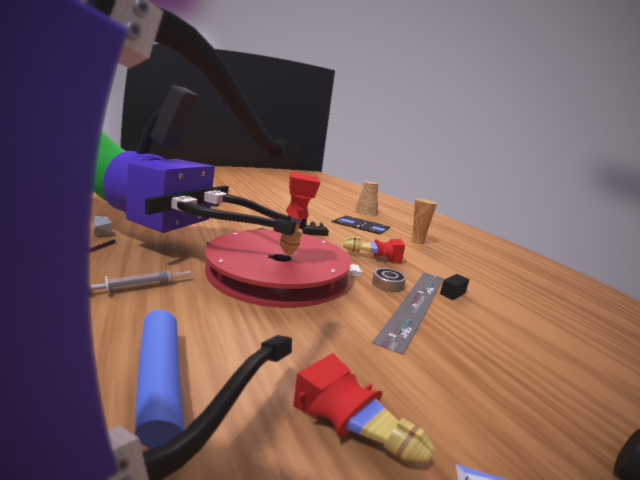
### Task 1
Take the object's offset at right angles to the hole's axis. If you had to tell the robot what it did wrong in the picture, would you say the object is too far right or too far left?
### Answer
I'd say it's too far right.
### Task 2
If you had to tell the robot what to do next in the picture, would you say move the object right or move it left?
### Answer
I'd say move it left.
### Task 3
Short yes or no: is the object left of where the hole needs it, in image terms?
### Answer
No
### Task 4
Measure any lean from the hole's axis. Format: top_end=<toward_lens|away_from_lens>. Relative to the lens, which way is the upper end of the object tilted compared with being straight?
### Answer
top_end=toward_lens
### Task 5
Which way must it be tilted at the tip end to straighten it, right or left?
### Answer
right
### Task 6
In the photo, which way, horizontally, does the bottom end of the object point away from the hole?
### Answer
Left
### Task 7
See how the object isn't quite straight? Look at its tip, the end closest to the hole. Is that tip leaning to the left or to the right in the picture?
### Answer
Left
